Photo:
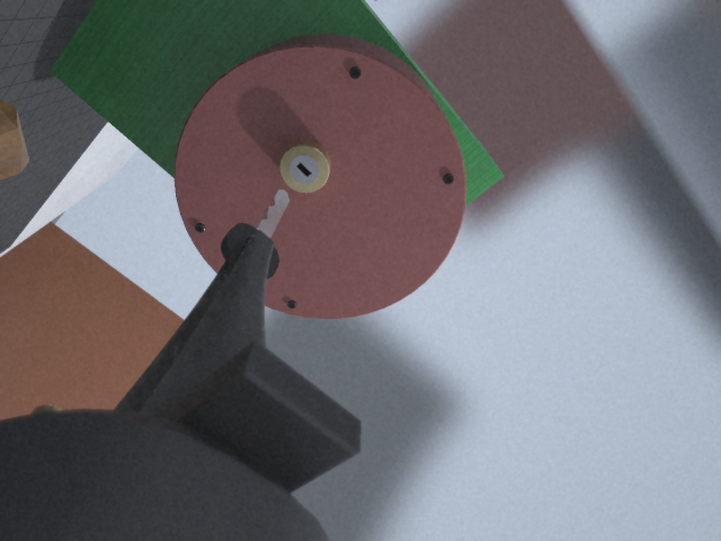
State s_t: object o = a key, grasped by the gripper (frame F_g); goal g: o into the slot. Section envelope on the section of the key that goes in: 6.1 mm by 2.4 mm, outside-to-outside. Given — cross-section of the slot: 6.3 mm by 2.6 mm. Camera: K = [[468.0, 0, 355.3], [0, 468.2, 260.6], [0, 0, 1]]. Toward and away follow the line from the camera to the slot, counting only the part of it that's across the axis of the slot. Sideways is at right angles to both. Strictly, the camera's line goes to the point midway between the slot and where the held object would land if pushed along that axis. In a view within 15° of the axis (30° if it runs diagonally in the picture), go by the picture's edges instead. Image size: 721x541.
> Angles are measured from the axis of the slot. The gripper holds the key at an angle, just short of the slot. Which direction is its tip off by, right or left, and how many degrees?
Right, 3 degrees

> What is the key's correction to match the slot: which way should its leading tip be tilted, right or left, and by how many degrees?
Left, 3 degrees

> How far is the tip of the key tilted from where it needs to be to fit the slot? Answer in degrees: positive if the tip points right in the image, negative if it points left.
+3°

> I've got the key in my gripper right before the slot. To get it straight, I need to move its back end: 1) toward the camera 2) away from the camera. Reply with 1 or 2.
1

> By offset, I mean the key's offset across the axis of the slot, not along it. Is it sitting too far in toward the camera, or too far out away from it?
Too far out away from it

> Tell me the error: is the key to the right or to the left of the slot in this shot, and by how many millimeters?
To the left, 4 millimeters

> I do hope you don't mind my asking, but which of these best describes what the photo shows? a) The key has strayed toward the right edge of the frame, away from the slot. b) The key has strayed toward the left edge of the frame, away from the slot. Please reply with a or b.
b

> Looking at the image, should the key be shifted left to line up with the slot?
No
